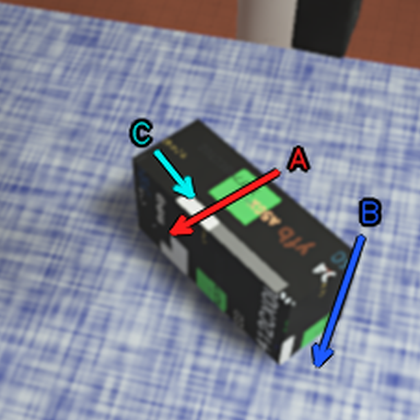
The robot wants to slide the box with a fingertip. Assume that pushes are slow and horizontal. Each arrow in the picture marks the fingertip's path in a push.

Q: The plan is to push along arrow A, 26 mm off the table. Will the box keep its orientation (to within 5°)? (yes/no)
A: no

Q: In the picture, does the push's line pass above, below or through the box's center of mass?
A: Above it

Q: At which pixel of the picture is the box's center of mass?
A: [238, 240]

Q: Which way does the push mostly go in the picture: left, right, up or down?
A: left
